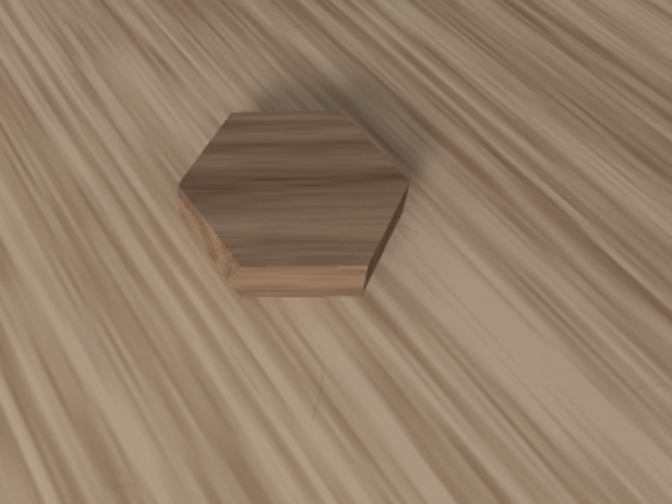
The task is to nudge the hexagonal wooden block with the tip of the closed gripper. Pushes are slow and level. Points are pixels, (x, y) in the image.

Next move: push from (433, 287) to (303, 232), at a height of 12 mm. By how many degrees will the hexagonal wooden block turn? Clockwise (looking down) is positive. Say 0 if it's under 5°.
13
